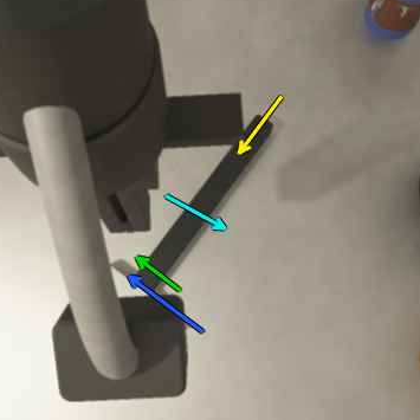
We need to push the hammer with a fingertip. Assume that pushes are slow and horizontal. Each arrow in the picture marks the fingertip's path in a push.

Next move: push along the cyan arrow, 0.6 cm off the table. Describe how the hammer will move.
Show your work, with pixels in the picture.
The push goes from (166, 196) to (224, 228).
In the picture, it goes mostly right.
The center of mass is at (139, 283).
The push's line passes above the center of mass.
Pushing right, above the center of mass, turns it clockwise.
Answer: It slides, and turns clockwise by about 30° (seen from above).
